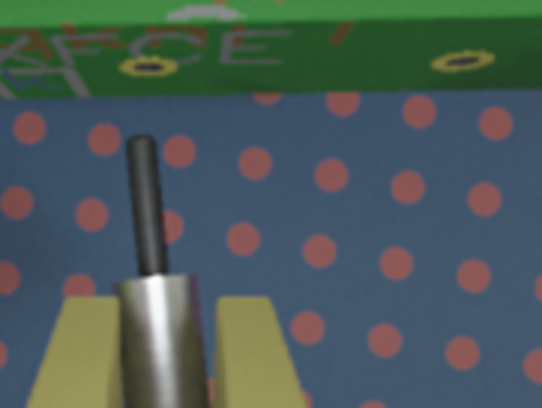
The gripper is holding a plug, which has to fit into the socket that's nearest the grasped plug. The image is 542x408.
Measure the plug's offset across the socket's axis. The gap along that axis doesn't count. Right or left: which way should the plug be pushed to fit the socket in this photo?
It should be pushed to the right.

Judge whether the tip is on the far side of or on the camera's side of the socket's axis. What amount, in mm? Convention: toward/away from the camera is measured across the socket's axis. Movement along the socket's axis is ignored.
2.0 mm to the camera's side

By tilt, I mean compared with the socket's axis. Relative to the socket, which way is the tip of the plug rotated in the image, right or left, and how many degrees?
Left, 5.2 degrees

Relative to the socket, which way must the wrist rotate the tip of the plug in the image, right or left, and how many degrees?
Right, 5.2 degrees
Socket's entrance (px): (148, 67)
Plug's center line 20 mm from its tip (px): (156, 293)
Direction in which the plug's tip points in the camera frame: [-0.10, -0.99, 0.04]
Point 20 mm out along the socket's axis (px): (150, 219)

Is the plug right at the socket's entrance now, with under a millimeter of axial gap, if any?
No
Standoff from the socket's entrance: 9.6 mm
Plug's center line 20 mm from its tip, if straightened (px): (141, 294)
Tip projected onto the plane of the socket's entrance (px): (139, 62)
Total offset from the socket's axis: 2.3 mm
